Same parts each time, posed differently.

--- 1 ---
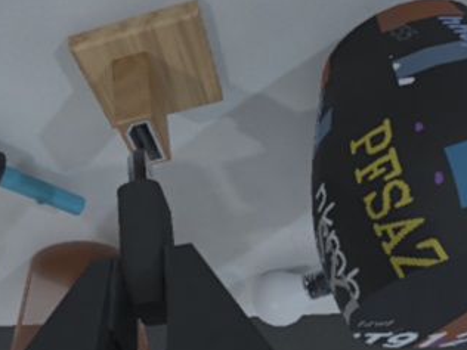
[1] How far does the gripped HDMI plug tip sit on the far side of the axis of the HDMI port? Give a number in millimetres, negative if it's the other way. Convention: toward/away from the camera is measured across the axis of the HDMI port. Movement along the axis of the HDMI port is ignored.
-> -5.1
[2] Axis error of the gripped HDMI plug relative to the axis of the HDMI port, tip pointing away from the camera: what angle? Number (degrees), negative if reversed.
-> 0
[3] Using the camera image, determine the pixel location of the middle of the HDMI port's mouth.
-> [144, 143]

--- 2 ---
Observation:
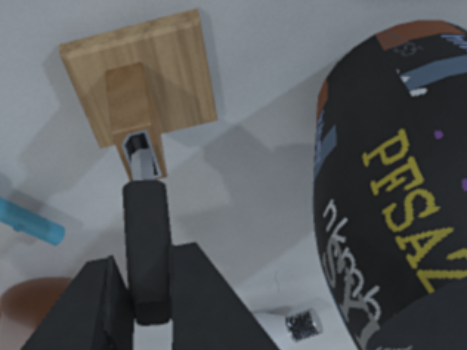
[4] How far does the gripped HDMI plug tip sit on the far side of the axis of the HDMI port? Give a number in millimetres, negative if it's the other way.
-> 1.6
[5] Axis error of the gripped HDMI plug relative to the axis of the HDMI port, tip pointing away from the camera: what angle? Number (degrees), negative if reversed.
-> -5
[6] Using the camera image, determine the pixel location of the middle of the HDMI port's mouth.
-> [140, 157]
